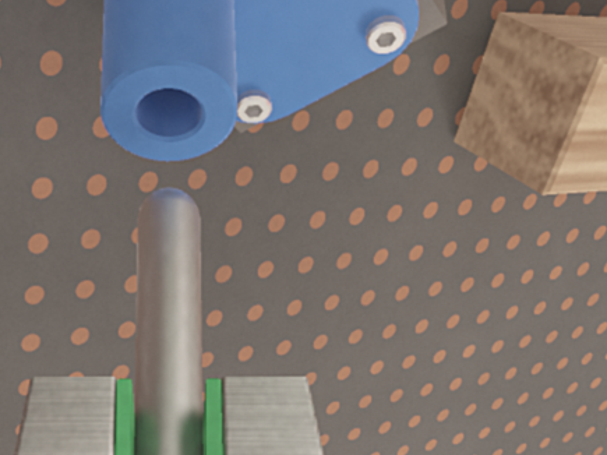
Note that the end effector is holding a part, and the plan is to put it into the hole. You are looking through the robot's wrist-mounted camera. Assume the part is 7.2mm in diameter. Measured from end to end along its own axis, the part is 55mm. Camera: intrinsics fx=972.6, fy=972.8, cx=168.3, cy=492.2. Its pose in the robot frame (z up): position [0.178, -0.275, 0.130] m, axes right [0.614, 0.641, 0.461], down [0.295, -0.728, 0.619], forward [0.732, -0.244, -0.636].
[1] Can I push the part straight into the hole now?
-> No. Shift the part 6.0 mm towards the camera. Then slide it straight in.
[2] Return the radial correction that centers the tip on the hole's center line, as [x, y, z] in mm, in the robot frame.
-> [-4.7, 3.0, 2.2]
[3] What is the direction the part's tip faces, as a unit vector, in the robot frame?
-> [0.00, 0.58, -0.81]
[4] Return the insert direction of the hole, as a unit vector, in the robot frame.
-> [0.00, 0.58, -0.81]
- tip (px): [168, 195]
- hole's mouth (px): [168, 116]
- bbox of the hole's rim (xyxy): [135, 90, 202, 139]
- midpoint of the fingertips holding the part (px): [168, 414]
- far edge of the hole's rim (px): [168, 139]
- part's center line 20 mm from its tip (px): [168, 346]
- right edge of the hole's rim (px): [202, 116]
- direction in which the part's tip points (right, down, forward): [0.00, -0.93, 0.37]
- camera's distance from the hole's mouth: 11.7 cm
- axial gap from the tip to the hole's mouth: 6.1 mm
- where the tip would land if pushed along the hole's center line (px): [168, 153]
